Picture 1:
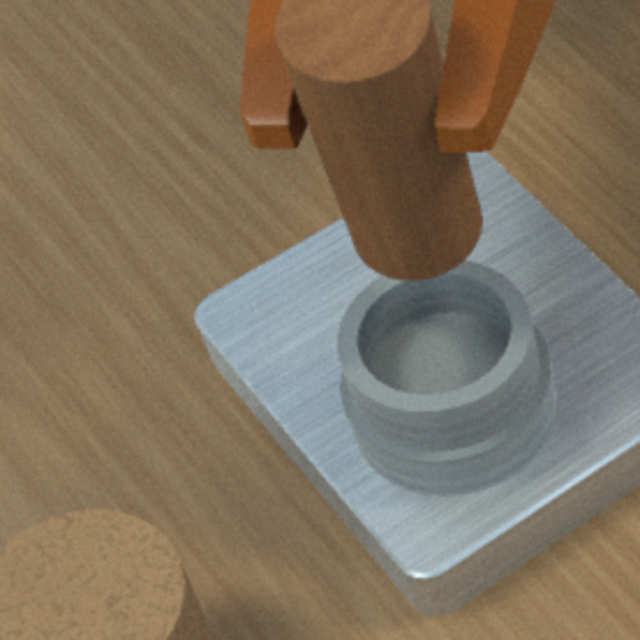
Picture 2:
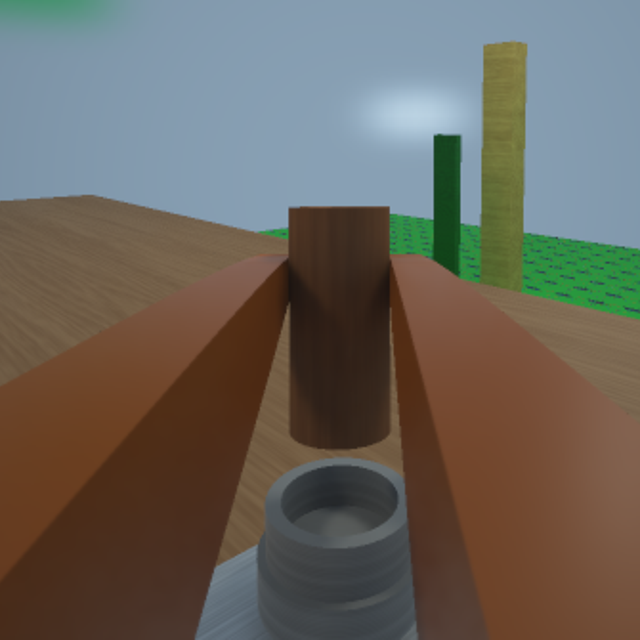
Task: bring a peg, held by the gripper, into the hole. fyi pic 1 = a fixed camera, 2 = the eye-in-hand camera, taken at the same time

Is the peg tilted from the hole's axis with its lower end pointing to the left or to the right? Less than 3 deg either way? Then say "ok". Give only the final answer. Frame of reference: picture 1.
ok
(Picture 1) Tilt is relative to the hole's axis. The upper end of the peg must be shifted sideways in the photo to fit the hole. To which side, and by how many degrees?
Right, 2°
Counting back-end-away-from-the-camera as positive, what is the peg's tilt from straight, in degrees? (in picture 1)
-6 degrees
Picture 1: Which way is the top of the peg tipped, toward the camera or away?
toward
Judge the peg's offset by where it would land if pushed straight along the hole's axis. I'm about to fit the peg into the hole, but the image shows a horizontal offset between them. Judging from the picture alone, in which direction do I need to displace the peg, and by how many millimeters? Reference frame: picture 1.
Left, 1.8 mm.
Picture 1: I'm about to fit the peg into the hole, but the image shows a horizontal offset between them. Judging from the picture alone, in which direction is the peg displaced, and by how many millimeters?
Right, 1.8 mm.
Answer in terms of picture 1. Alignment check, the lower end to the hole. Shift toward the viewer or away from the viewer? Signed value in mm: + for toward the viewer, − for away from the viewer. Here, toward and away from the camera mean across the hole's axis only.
6.3
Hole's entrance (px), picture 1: (434, 332)
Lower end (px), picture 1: (417, 226)
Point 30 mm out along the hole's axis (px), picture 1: (402, 212)
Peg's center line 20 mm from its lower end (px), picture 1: (392, 148)
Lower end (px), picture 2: (340, 429)
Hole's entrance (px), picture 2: (339, 497)
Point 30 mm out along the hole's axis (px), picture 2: (339, 370)
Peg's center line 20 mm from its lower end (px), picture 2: (339, 335)
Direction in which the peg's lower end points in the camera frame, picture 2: [0.01, 1.00, -0.03]
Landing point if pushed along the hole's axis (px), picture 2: (340, 515)
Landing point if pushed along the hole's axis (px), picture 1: (437, 303)
